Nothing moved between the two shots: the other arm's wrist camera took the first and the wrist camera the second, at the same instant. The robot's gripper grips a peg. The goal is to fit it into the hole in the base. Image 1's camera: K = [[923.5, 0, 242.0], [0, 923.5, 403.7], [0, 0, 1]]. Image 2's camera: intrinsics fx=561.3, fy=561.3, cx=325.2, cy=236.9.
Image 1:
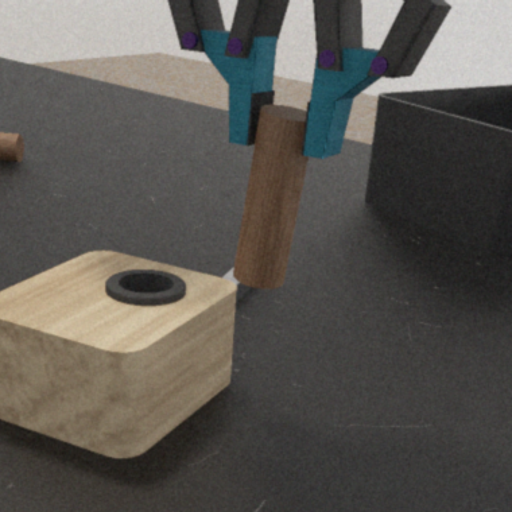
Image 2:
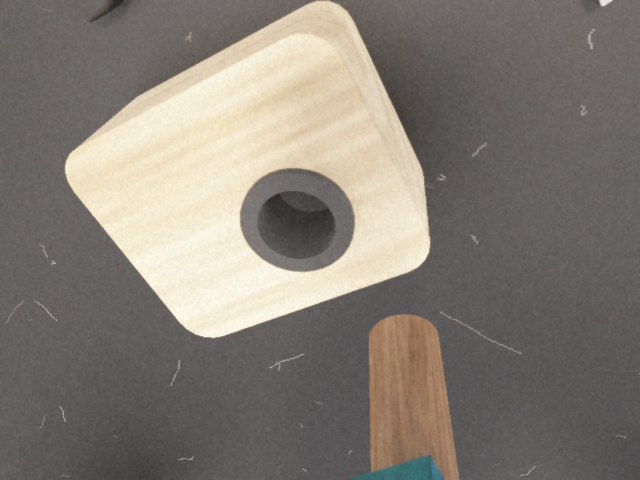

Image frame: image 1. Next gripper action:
Swing the peg's back end 6 degrees to the left and 3 degrees further from the camera, pivoting on its tip. Shift the peg 36.8 mm to the left and 7.1 mm further from the camera. Then guide it straight in.
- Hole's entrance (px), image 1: [146, 282]
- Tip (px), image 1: [258, 277]
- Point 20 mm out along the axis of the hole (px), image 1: [146, 224]
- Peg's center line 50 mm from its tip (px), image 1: [286, 124]
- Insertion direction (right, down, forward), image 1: [-0.06, 0.88, 0.47]
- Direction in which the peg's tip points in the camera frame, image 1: [-0.16, 0.85, 0.51]
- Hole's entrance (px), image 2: [296, 226]
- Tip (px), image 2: [403, 338]
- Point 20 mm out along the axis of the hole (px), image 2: [281, 277]
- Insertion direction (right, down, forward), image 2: [0.10, -0.54, 0.84]
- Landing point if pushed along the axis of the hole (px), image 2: [403, 321]
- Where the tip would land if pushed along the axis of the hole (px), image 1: [256, 296]

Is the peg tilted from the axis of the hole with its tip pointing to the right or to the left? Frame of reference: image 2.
Left

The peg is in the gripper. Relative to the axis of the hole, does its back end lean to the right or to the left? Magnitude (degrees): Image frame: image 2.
Right, 3 degrees
